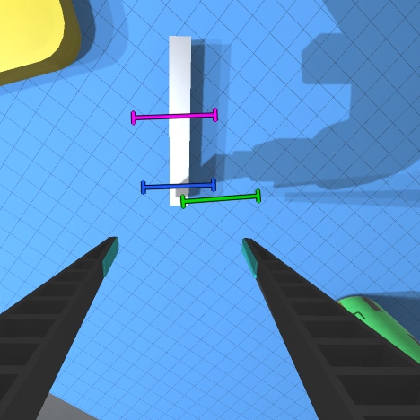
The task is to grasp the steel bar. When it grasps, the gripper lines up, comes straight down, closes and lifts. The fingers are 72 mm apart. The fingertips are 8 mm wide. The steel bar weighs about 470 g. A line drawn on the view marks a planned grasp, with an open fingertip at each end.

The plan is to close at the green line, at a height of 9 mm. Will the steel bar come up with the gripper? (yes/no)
no
